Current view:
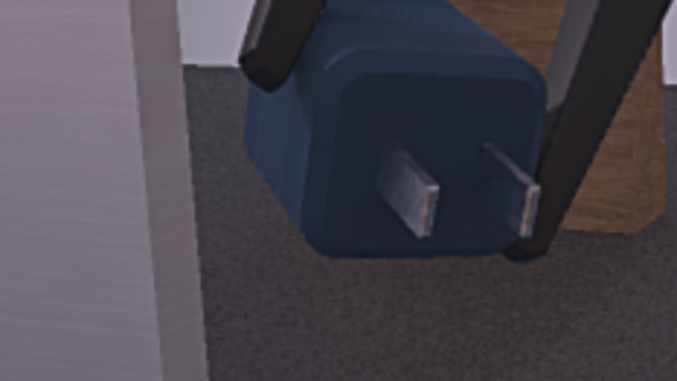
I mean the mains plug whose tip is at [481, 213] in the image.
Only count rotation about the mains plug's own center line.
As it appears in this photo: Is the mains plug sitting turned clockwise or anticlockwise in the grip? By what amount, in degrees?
31° anticlockwise
